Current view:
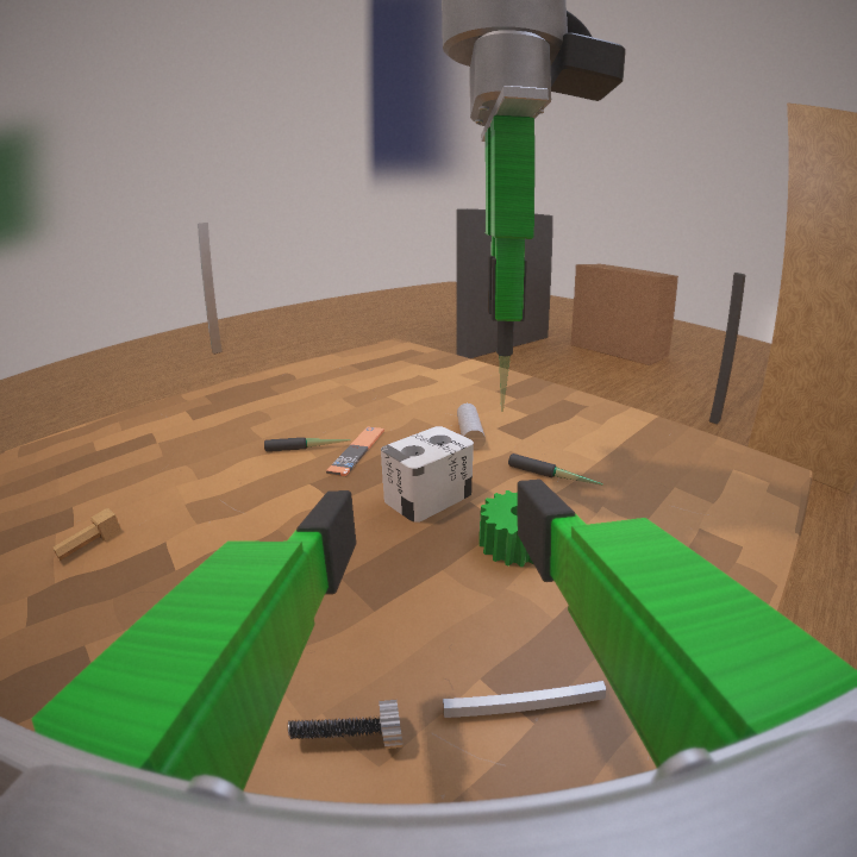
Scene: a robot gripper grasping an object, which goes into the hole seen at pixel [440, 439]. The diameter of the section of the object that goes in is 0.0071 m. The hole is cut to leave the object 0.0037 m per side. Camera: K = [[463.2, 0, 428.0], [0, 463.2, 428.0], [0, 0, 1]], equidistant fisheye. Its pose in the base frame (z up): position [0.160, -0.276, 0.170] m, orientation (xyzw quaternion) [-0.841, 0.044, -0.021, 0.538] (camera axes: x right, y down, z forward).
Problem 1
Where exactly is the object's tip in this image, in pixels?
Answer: (502, 411)

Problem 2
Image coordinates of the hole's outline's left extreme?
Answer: (429, 439)

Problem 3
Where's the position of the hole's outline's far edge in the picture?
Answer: (441, 434)

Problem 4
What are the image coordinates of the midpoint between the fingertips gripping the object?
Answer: (505, 316)

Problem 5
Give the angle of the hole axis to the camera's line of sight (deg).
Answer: 64 deg

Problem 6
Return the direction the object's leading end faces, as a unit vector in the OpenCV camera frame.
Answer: [0.01, 0.92, 0.39]

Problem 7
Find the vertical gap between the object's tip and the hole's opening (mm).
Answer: 19.9 mm

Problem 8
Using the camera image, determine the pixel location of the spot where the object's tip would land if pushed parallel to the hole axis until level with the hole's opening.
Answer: (500, 440)

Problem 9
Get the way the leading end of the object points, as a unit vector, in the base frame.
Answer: [0.00, -0.03, -1.00]

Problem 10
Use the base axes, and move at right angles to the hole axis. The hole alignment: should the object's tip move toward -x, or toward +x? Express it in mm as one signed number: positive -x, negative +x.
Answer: +38.2

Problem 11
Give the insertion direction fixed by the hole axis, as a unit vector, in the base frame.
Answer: [0.00, 0.00, -1.00]

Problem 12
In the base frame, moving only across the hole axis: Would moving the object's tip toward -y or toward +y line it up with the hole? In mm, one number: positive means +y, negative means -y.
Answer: +5.5

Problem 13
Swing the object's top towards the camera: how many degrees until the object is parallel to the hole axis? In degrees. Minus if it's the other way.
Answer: +2
